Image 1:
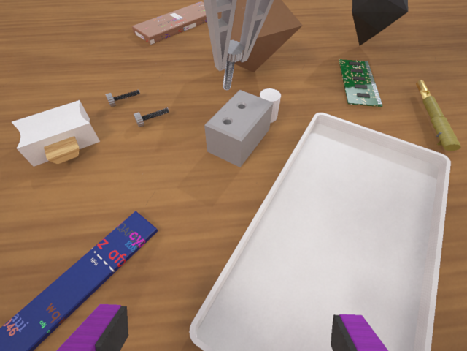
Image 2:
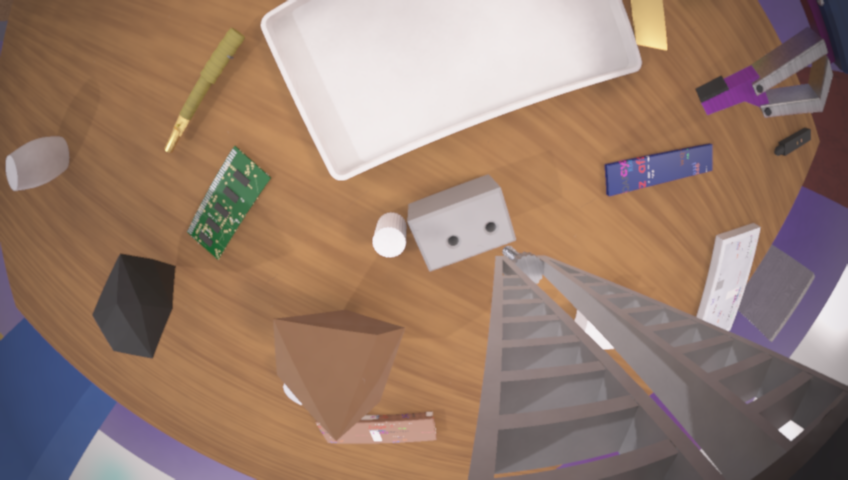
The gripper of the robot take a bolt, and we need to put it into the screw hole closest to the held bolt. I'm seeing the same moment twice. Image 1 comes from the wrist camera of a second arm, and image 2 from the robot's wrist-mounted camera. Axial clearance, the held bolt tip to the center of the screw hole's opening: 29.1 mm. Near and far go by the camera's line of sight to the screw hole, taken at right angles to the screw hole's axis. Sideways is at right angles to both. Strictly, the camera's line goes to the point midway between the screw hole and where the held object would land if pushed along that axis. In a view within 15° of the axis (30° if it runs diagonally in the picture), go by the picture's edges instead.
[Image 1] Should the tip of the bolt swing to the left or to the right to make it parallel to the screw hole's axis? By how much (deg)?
8° right
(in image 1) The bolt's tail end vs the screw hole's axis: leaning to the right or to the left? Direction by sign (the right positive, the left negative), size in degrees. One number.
8
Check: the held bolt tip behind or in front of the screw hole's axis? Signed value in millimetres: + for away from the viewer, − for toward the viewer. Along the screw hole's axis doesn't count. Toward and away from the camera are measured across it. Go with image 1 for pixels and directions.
-1.6
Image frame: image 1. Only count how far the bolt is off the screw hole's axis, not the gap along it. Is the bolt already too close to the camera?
Yes
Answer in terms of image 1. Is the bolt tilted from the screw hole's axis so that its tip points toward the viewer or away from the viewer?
Away
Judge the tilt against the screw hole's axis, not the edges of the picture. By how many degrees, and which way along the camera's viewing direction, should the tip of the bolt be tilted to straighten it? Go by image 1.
9° toward the camera
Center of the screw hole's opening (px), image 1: (227, 120)
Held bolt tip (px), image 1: (226, 87)
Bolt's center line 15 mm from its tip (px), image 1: (229, 68)
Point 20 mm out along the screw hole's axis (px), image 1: (227, 97)
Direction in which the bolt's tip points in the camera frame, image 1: [-0.14, 0.46, 0.88]
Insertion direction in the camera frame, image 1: [-0.01, 0.60, 0.80]
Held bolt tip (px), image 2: (507, 251)
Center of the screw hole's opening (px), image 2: (491, 227)
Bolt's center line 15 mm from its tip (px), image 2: (517, 260)
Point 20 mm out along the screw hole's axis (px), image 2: (500, 244)
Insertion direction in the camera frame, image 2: [-0.02, -0.41, 0.91]
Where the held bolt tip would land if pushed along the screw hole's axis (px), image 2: (493, 225)
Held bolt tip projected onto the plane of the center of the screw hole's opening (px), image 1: (226, 122)
